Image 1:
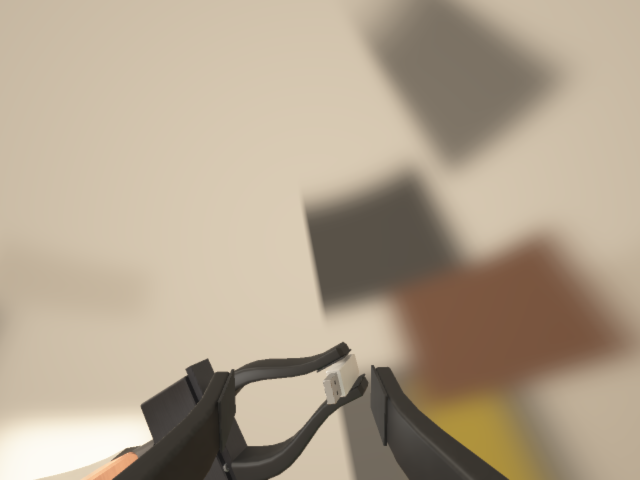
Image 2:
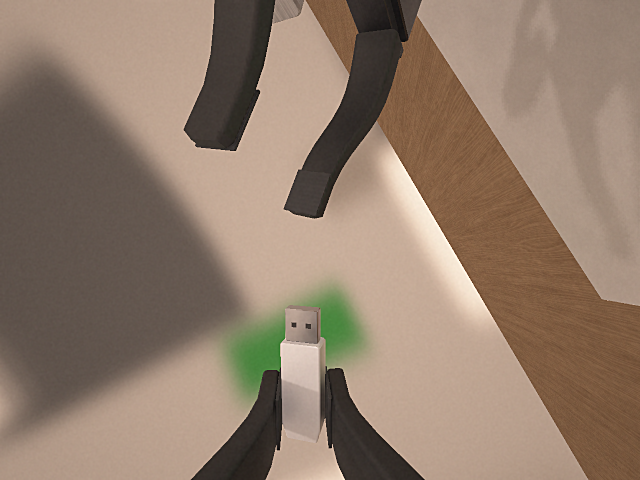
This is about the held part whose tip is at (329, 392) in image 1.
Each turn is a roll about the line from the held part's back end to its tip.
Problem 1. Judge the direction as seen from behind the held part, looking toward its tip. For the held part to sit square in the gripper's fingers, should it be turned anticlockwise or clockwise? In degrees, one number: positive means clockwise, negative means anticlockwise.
+18

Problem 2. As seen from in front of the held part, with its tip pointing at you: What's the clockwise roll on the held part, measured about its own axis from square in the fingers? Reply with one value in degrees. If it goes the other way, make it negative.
+18

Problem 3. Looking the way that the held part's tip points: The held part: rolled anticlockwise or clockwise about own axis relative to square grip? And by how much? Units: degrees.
18° anticlockwise

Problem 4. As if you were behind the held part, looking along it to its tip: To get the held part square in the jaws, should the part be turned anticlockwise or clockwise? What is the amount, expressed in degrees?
18° clockwise
